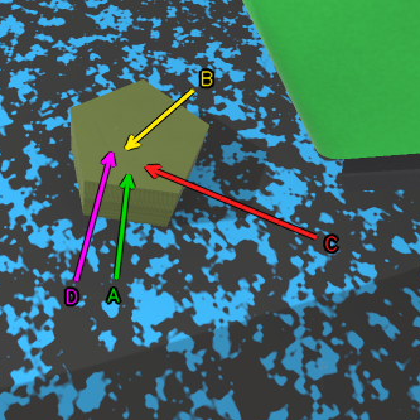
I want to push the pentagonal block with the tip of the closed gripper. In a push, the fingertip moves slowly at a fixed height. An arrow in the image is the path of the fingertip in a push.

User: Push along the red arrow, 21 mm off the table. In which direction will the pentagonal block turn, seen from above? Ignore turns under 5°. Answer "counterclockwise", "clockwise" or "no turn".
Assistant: clockwise
